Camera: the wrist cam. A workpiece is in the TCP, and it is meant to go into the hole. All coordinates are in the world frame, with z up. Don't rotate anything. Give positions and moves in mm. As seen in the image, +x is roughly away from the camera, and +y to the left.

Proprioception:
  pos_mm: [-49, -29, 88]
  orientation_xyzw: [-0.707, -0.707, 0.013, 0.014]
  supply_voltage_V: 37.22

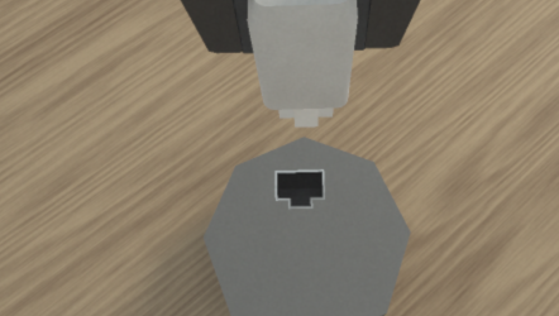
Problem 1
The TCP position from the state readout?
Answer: [-49, -29, 88]
